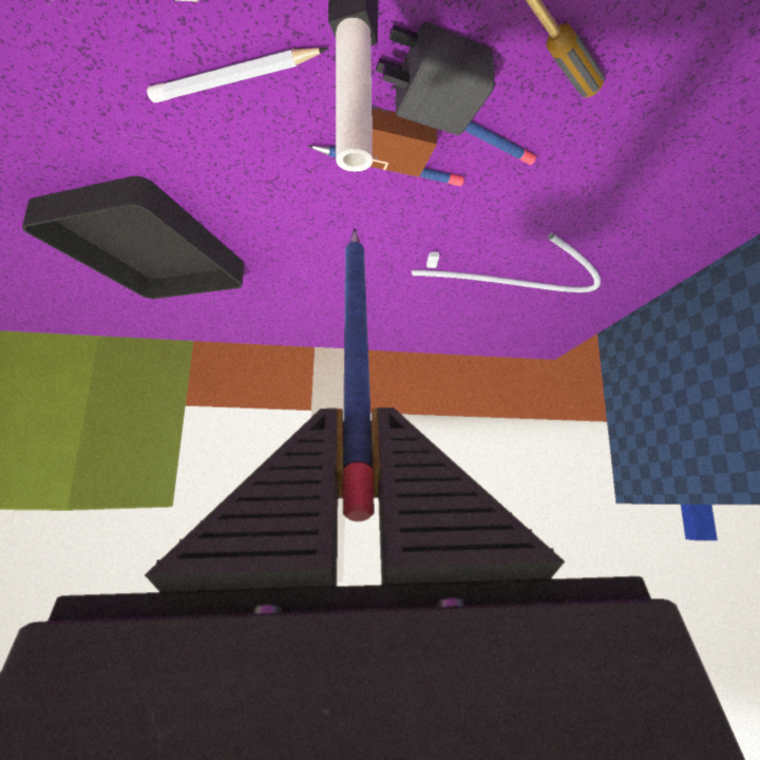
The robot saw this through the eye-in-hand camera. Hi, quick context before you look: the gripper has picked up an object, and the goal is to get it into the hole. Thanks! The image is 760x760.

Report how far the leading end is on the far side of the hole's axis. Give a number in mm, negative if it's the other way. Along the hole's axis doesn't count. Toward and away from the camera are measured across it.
+4.5
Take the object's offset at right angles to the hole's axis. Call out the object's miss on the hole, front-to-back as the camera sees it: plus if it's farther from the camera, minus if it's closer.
+4.5 mm
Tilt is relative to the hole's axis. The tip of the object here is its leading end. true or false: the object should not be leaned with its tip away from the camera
true
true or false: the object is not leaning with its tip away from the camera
false
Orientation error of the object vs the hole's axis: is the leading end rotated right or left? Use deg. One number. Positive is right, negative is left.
0
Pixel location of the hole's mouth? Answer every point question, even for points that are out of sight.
(354, 160)
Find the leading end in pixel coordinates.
(354, 228)
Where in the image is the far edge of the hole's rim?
(354, 167)
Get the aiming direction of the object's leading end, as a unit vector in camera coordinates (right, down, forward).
[-0.04, -0.73, 0.68]
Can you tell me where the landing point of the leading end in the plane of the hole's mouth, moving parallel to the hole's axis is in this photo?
(354, 167)
